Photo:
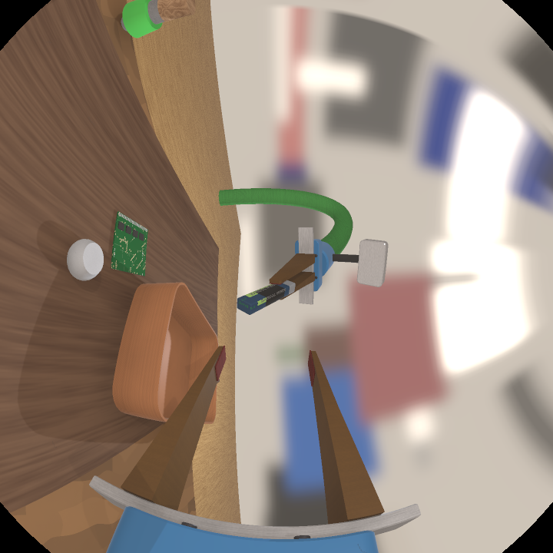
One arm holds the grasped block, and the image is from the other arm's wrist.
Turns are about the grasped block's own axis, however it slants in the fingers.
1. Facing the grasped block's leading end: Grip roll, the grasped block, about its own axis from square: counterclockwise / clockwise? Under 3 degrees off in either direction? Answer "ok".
Clockwise
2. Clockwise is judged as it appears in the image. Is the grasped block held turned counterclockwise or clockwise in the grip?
Clockwise
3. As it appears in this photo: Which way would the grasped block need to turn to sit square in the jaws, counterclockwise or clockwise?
Counterclockwise
